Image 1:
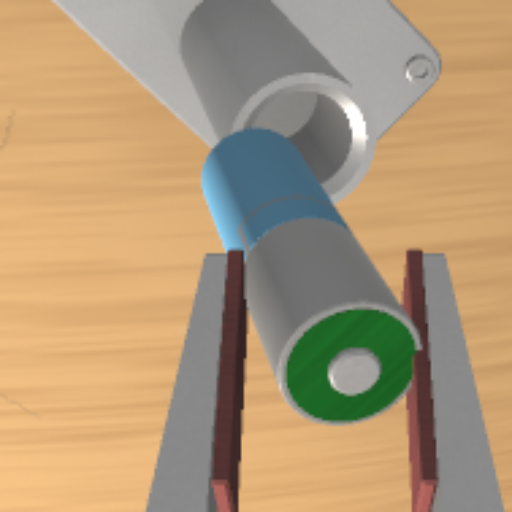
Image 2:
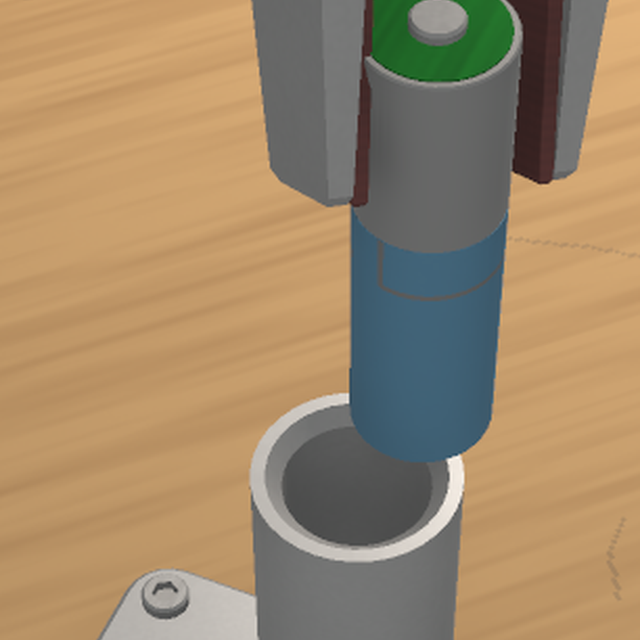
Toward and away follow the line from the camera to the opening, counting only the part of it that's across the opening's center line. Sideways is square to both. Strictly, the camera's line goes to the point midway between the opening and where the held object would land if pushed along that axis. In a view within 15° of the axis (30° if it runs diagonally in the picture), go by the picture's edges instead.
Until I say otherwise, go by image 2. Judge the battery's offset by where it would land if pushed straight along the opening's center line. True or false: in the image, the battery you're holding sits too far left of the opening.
False
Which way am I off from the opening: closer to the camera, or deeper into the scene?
Deeper into the scene.
